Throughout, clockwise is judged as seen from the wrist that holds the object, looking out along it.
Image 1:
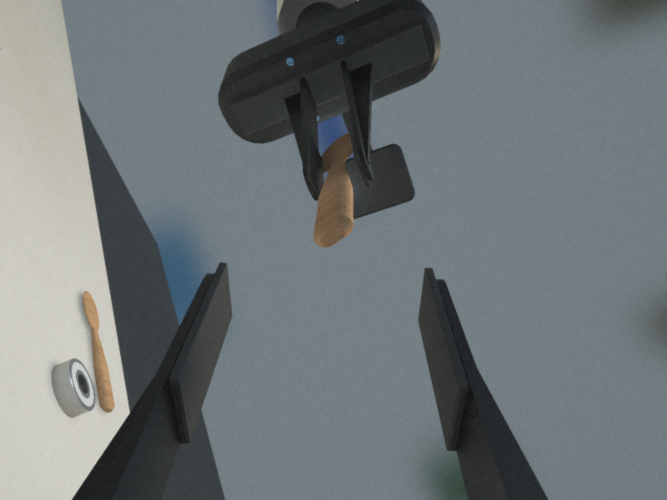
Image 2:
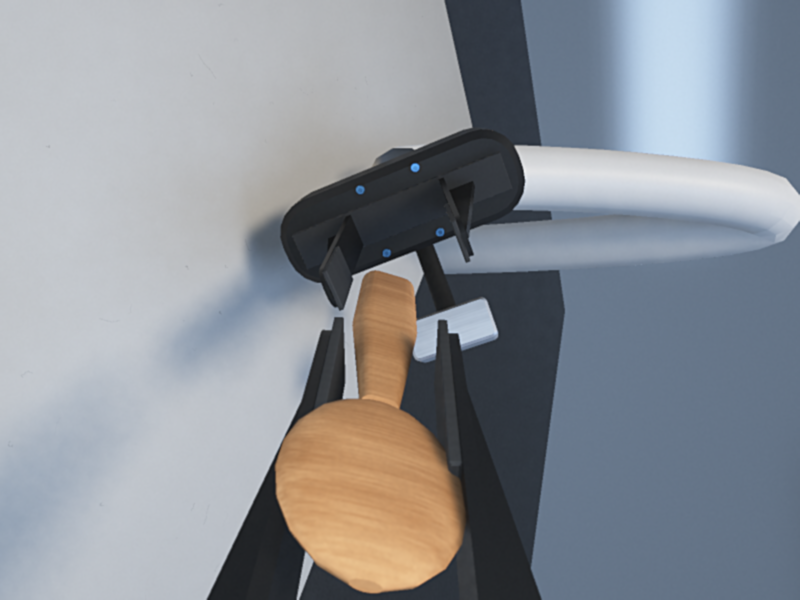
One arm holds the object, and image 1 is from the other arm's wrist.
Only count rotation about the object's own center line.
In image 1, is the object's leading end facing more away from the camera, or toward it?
toward

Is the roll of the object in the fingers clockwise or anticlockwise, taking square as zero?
clockwise

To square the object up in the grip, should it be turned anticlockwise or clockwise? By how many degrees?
anticlockwise, 16°
